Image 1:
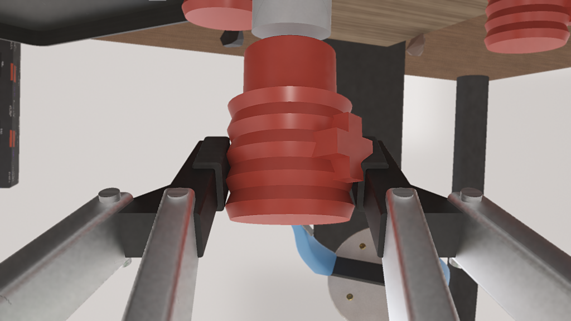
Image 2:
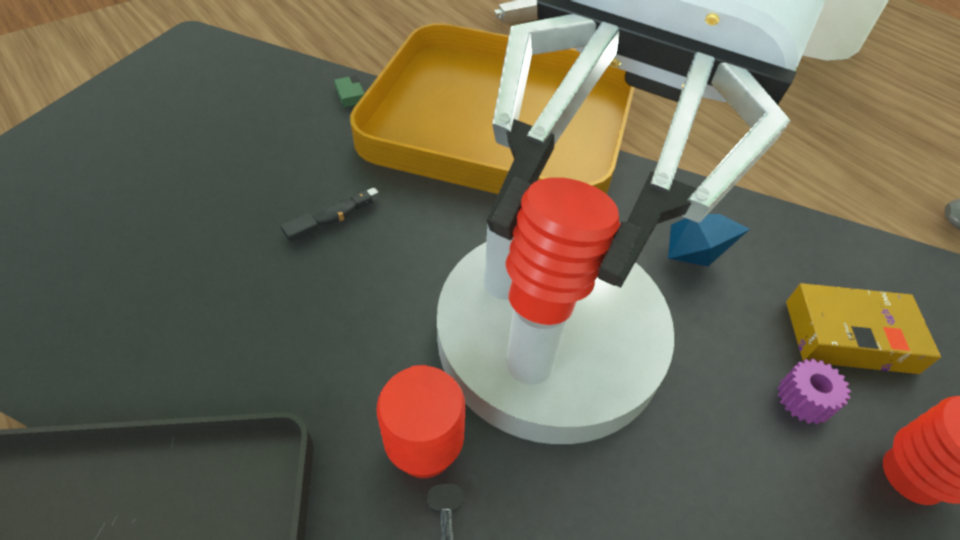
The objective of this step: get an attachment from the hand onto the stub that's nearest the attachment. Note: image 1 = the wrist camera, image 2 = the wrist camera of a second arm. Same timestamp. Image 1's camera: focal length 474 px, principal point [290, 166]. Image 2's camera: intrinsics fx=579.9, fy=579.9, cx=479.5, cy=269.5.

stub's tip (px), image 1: [291, 33]
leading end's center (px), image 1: [289, 56]
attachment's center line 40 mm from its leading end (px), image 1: [289, 187]
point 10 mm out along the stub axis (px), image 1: [290, 67]
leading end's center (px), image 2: [540, 301]
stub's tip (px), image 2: [541, 306]
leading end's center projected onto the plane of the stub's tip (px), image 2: [539, 309]
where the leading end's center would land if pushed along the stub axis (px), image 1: [290, 35]
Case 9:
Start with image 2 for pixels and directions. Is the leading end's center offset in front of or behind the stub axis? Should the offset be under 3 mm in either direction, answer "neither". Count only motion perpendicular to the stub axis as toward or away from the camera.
neither
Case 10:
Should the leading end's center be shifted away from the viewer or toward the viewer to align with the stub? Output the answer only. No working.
away
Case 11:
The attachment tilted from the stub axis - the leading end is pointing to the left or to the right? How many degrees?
left, 5 degrees
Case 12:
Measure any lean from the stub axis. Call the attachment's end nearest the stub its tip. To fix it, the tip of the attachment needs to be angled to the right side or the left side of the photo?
It needs to be angled to the right side.
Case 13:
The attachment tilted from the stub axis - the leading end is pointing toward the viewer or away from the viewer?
toward
